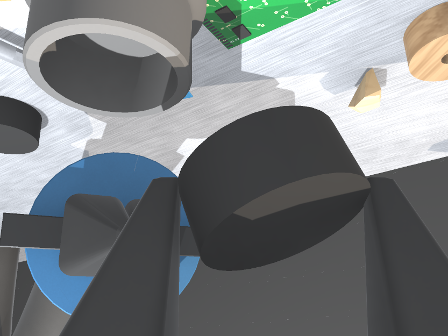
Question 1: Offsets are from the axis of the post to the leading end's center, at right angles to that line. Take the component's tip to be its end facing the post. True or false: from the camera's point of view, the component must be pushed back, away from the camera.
False
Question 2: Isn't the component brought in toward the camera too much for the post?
No
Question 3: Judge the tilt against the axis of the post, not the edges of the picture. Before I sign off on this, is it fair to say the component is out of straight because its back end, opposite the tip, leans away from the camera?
No
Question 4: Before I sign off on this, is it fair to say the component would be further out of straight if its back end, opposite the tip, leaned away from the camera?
No
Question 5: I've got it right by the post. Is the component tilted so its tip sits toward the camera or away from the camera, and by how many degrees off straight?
Tip away from the camera, 12°
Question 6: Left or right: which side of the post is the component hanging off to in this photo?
right
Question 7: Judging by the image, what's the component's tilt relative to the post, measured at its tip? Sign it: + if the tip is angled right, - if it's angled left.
-17°
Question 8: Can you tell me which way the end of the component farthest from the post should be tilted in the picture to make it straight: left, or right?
Left
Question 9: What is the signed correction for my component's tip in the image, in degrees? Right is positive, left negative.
17°
